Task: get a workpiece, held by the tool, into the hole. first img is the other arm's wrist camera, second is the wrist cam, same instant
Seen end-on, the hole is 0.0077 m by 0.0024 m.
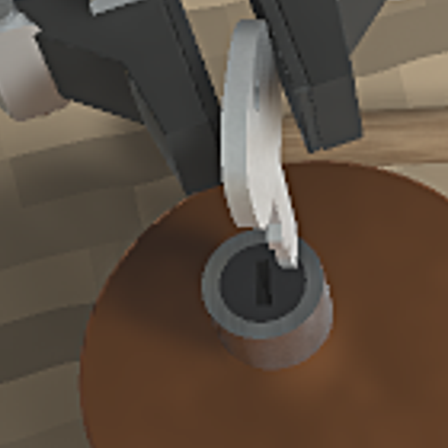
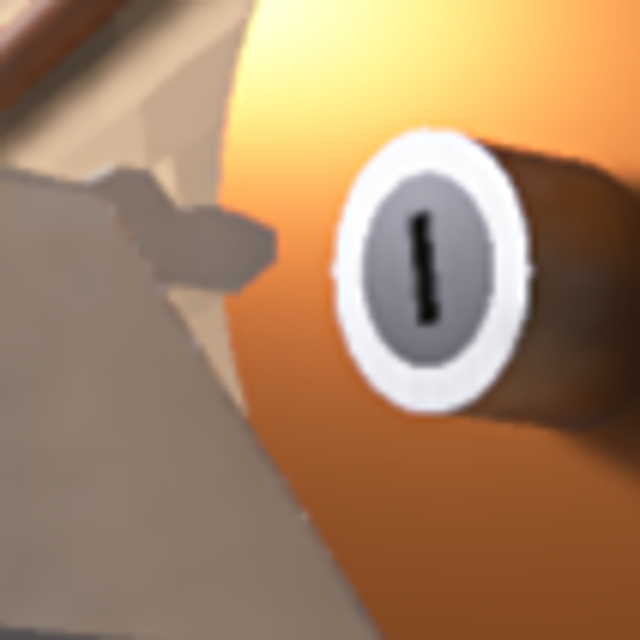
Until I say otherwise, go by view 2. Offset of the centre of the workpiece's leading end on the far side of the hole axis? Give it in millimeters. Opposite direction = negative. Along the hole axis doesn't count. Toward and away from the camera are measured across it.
5
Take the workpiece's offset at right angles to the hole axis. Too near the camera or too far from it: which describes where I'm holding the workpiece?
Too far from it.
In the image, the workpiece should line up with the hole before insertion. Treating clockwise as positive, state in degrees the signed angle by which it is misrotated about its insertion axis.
+9°
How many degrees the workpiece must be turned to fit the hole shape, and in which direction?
9° counterclockwise
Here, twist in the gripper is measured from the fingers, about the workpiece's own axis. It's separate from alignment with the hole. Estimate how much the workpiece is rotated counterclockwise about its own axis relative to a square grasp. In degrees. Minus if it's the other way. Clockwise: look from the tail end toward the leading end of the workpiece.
-25
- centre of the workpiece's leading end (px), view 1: (289, 260)
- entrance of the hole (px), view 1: (262, 282)
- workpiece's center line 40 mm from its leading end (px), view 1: (250, 115)
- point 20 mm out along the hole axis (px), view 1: (241, 220)
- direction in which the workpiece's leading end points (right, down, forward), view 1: [0.00, 0.31, 0.95]
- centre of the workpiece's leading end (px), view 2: (268, 245)
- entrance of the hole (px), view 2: (424, 267)
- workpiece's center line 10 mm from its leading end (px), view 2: (142, 225)
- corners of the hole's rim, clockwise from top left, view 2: (407, 215), (430, 208), (442, 323), (418, 327)
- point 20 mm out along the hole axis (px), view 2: (171, 224)
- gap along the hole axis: 9 mm
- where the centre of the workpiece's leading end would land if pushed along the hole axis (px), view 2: (372, 263)
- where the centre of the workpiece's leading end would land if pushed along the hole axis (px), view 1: (297, 286)
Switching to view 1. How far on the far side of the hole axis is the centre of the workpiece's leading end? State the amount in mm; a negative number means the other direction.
-2
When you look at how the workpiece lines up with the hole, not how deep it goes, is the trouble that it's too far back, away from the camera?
No
